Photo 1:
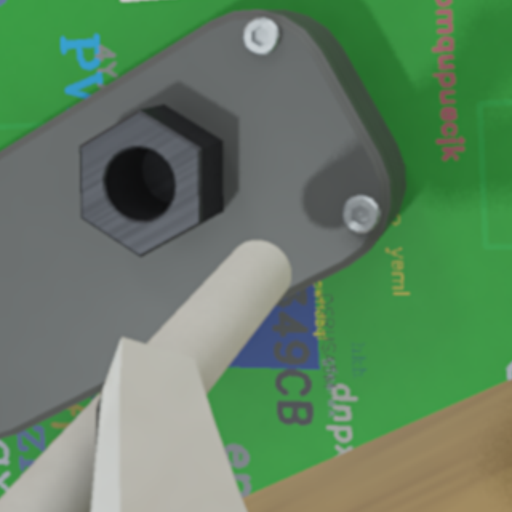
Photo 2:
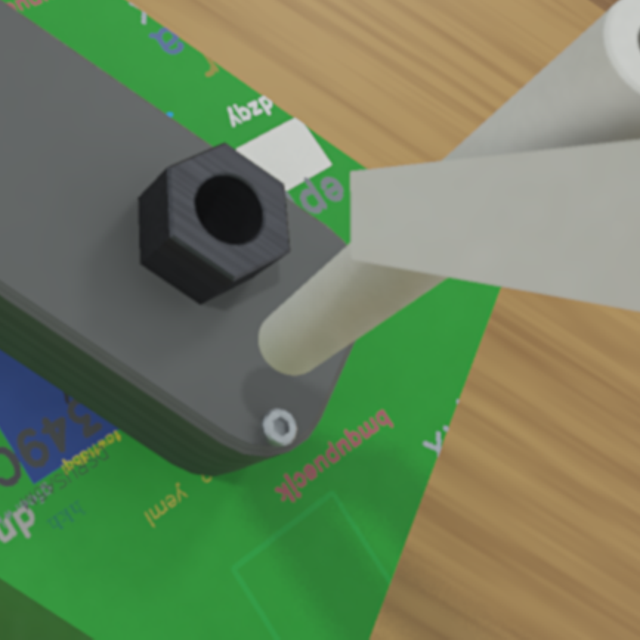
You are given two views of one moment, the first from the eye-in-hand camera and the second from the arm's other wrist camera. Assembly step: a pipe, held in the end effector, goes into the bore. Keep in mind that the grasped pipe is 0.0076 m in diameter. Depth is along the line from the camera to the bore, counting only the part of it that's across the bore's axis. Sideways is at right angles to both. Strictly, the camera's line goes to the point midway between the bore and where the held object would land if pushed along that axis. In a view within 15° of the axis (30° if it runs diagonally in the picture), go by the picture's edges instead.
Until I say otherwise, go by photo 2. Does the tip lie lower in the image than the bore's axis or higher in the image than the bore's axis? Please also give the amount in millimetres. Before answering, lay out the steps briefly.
Tip at [290, 342], bore at [230, 208]
Gap along the axis ≈ 8.9 mm
Pushed straight in, it lands at [254, 362]
Its miss has a component of 139.8 px toward the bottom of the picture
Scale that way ≈ 8.15 px/mm
Offset = 139.8 / 8.15 = 17.2 mm
Answer: Lower, 17.2 mm
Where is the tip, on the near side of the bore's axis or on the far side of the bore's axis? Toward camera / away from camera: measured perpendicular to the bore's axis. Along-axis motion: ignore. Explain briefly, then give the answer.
Photo 2: tip at [290, 342], bore at [230, 208]
Photo 1: tip at [260, 270], bore at [138, 184]
Let g be the gap along the axis, d the offset away from photo 2's camera, and s the offset downward in photo 2
s ≈ 17.2 mm
In photo 2 it looks -4.7 mm out along the axis: 0.58 g + 0.81 d - 0.09 s = -4.7
In photo 1 it looks 14.7 mm across the axis (down is positive): -0.96 d + 0.28 s = 14.7
Solving: g = 8.9 mm, d = -10.3 mm
Answer: Near side
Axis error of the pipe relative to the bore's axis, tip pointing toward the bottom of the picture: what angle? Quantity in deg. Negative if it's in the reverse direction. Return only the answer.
5
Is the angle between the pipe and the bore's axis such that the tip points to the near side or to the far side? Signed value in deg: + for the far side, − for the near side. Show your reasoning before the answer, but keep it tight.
If it were straight, the pipe would be seen about 34° from end-on
It's seen about 24° from end-on
Its tail end leans 34 - 24 = 10° to the near side, so its tip points to the far side
Answer: 10
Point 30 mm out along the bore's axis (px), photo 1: [42, 223]
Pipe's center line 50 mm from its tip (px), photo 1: [69, 493]
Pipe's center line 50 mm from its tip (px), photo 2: [522, 160]
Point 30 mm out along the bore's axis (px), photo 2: [360, 98]
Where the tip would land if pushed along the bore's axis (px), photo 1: [277, 256]
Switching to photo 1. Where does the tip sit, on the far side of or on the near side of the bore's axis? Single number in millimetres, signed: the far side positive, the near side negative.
-11.3
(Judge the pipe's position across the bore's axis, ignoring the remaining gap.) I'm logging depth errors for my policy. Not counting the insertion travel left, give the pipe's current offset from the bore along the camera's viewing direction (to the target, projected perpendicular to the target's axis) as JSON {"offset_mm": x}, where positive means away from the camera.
{"offset_mm": -11.3}
